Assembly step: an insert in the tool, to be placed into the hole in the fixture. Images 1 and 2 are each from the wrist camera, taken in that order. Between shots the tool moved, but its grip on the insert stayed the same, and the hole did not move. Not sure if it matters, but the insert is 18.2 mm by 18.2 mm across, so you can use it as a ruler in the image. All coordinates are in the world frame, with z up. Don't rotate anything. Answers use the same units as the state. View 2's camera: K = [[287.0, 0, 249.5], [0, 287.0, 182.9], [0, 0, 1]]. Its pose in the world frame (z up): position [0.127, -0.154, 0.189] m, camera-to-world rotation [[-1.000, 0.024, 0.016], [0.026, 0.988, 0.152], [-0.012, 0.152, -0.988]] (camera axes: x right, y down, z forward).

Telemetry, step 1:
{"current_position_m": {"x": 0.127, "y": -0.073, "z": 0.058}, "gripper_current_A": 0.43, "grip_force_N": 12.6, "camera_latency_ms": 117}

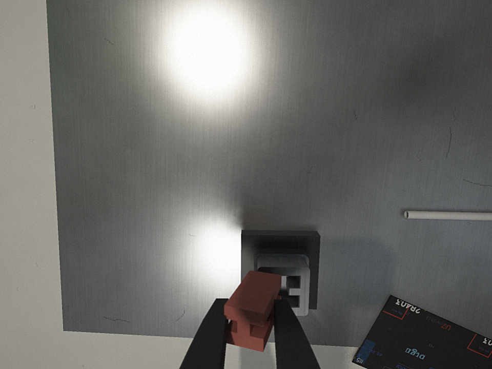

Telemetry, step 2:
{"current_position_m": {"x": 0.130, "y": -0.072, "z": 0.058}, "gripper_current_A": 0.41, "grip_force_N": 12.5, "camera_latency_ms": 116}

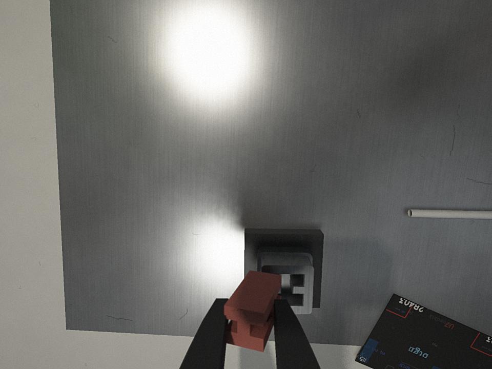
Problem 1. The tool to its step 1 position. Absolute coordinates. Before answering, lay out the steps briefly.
Now at {"x": 0.130, "y": -0.072, "z": 0.058}
Move by {"x": -0.003, "y": -0.001, "z": 0.000}
x: 0.130 - 0.003 = 0.127
y: -0.072 - 0.001 = -0.073
z: 0.058 + 0.000 = 0.058
So: {"x": 0.127, "y": -0.073, "z": 0.058}
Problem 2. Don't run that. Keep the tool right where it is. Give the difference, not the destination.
{"x": 0.000, "y": 0.000, "z": 0.000}
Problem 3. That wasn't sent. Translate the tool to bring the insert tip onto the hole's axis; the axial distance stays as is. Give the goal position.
{"x": 0.117, "y": -0.068, "z": 0.058}
